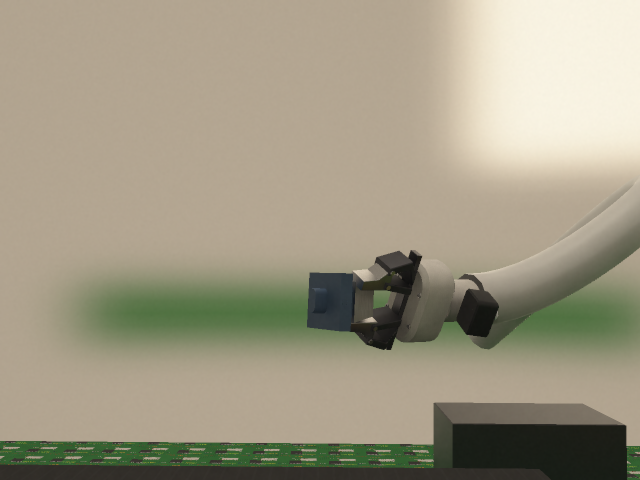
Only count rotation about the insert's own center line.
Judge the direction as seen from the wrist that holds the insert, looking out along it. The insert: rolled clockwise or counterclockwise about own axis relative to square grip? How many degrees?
27.4° clockwise
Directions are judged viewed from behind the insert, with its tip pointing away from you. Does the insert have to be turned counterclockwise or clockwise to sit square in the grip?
Counterclockwise
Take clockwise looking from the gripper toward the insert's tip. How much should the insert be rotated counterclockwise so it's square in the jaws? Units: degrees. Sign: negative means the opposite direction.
27.4
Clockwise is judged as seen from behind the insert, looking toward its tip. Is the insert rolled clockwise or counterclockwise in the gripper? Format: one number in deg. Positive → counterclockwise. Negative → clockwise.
-27.4
